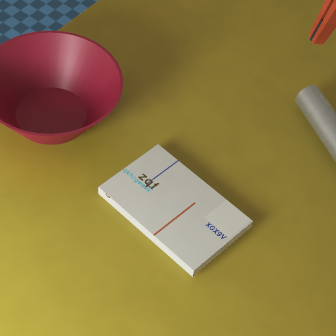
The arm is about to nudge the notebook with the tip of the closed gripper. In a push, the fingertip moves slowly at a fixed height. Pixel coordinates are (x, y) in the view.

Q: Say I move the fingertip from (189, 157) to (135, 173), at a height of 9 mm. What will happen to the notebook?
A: It slides, and turns counterclockwise by about 30° (seen from above).
